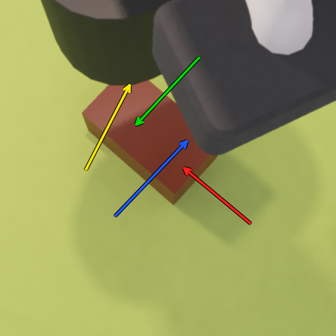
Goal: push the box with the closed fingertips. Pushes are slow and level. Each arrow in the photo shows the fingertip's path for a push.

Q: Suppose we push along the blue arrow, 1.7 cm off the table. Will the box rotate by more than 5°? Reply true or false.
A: true
